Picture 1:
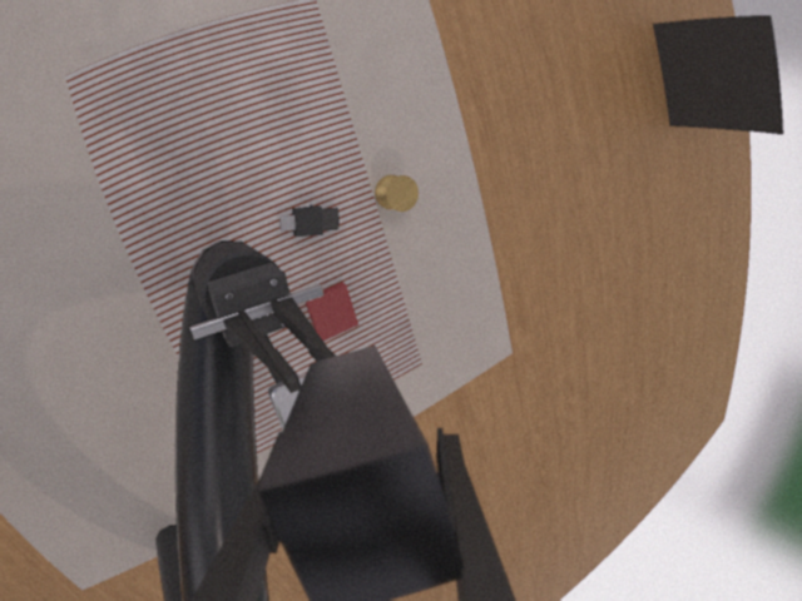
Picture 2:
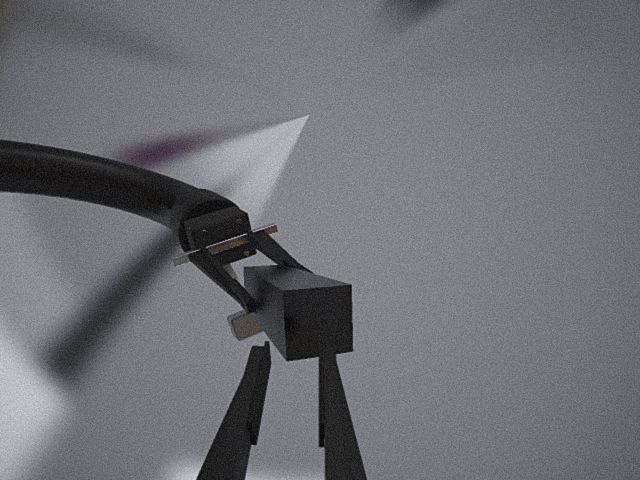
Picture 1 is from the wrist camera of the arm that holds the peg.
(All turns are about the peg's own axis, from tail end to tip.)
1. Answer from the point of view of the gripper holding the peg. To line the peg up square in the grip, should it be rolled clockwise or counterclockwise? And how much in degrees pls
Clockwise, 16 degrees
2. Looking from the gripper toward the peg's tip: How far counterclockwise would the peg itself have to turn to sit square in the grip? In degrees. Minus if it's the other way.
-16
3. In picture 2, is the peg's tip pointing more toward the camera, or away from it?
Toward
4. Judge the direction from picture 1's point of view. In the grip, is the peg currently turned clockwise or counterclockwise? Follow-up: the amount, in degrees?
Counterclockwise, 16 degrees
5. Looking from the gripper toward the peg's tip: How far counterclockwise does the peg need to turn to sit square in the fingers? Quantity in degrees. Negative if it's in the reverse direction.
-16
